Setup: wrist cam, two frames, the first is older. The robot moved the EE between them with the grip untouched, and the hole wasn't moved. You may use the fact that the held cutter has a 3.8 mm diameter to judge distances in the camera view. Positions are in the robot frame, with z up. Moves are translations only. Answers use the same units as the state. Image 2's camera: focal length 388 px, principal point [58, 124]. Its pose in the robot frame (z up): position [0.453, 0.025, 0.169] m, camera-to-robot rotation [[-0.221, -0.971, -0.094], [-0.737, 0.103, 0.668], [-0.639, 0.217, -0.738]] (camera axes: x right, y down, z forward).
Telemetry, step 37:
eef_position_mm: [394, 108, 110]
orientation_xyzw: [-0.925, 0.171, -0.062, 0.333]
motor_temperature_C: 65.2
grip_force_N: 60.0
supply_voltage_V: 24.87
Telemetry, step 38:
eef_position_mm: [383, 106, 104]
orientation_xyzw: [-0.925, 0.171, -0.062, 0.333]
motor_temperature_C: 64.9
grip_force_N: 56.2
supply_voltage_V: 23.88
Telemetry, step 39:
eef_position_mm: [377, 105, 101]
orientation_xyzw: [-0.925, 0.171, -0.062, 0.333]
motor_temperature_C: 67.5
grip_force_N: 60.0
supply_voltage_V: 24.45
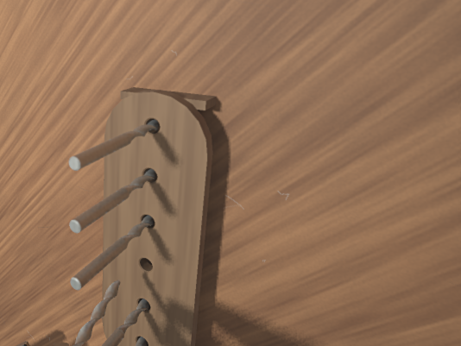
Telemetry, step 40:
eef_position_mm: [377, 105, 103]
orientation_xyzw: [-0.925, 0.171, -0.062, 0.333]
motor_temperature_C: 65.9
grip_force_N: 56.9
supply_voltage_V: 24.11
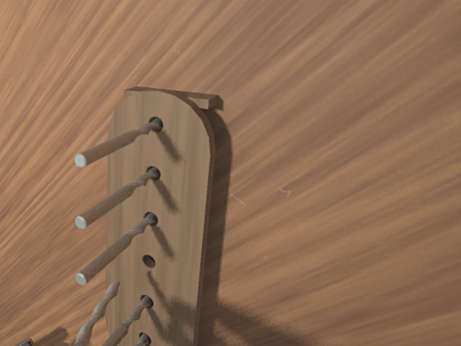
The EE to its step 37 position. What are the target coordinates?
[394, 108, 110]
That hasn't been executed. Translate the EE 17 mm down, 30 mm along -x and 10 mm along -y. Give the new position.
[347, 95, 86]
